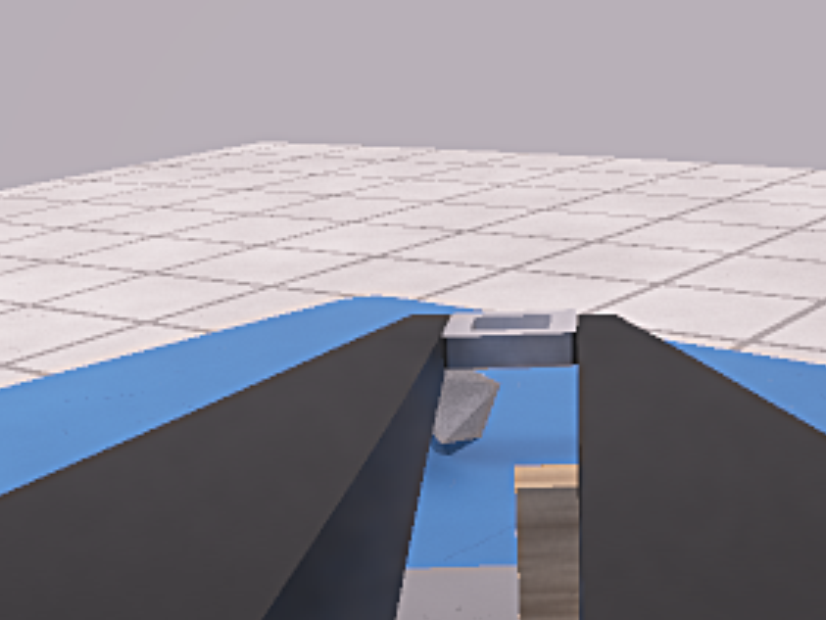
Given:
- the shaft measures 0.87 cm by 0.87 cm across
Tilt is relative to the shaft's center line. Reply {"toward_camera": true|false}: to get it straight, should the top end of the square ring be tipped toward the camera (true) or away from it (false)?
{"toward_camera": true}
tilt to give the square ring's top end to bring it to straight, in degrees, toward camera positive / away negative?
+3°
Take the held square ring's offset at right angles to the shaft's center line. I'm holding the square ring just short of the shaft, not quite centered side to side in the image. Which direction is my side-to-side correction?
Rightward.
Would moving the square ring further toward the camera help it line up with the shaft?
No
